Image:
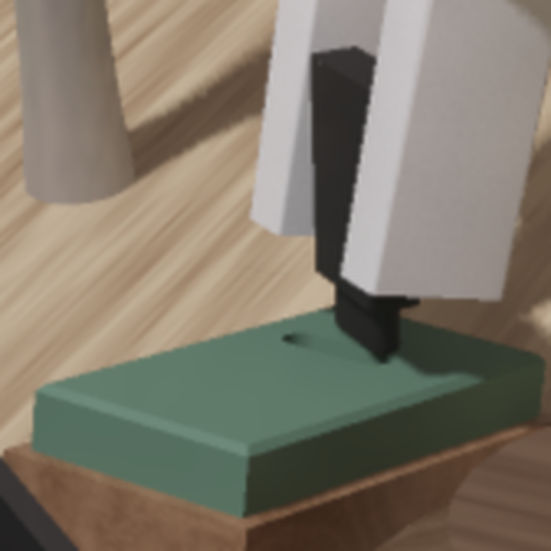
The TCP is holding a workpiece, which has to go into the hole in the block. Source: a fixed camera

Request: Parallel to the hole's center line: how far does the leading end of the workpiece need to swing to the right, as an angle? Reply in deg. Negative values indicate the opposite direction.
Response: -6

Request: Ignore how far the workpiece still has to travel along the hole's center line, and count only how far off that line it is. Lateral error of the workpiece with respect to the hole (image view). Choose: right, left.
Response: Right

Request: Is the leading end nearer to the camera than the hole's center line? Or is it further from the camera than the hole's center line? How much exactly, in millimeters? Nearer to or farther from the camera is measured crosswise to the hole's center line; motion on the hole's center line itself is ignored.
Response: 4.3 mm further

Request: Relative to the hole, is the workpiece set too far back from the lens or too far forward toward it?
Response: Too far back from the lens, 4.3 mm.

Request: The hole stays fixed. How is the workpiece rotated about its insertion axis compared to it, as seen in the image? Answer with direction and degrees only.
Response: clockwise 29 degrees

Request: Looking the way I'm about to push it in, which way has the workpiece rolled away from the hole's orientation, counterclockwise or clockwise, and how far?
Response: Clockwise, 29°.

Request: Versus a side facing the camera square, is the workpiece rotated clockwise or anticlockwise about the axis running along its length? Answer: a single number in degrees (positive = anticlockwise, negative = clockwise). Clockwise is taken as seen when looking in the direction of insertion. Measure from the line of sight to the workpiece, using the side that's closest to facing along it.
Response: 25

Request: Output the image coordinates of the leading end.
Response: [367, 337]

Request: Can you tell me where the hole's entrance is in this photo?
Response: [337, 348]

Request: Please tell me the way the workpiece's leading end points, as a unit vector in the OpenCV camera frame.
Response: [0.05, 0.88, 0.48]

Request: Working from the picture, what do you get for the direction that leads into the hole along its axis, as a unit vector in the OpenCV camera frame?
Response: [-0.07, 0.91, 0.40]

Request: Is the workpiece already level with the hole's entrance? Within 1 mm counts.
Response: yes

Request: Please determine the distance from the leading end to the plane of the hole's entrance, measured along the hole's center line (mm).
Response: 0.6

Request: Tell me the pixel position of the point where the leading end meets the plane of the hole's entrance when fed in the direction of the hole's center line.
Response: [367, 342]

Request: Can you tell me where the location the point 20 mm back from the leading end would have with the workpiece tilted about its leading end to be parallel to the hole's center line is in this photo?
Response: [383, 175]
